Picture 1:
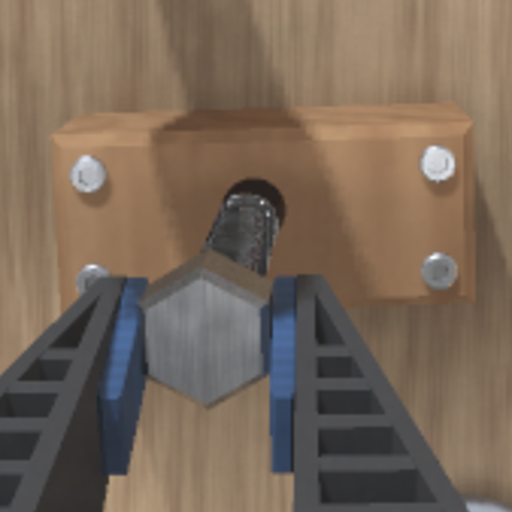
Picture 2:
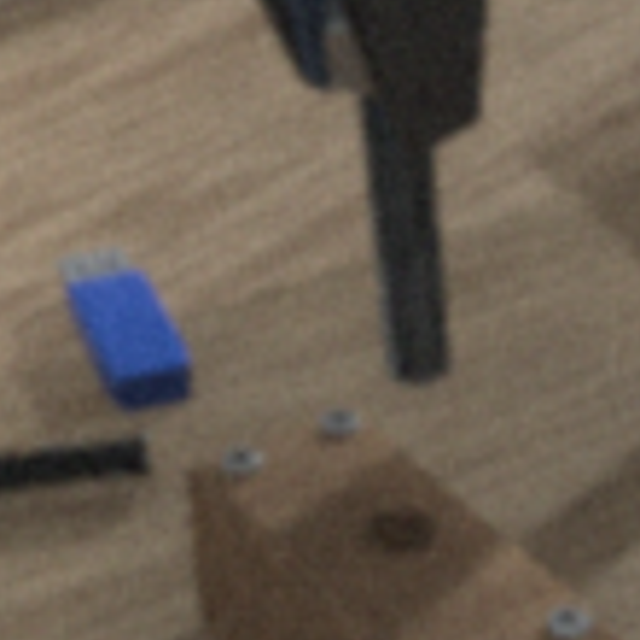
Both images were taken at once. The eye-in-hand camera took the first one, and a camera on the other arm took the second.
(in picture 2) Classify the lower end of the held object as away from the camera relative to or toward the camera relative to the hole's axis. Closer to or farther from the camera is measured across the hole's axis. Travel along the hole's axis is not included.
away
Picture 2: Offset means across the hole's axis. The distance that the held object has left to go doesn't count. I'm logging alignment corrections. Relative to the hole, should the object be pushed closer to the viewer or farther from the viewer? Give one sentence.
It should be pushed closer to the viewer.
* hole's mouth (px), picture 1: [253, 210]
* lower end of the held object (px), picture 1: [247, 223]
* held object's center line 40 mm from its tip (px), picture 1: [207, 331]
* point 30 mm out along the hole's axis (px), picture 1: [244, 256]
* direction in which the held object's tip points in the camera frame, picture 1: [0.04, -0.21, 0.98]
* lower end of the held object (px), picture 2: [419, 370]
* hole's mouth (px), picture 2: [400, 532]
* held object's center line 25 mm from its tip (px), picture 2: [400, 170]
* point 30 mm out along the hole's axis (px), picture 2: [399, 321]
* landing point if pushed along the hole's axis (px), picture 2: [418, 525]
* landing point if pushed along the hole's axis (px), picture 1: [254, 191]
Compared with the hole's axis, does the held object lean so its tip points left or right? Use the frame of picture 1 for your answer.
right
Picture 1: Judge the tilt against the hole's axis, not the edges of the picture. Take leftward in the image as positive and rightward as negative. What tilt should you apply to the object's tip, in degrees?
3°
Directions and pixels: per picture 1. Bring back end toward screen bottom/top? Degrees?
Toward screen top, 4°
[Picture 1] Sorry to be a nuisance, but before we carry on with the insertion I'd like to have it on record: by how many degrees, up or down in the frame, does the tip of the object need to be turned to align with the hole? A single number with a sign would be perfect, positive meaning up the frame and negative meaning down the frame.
-4°
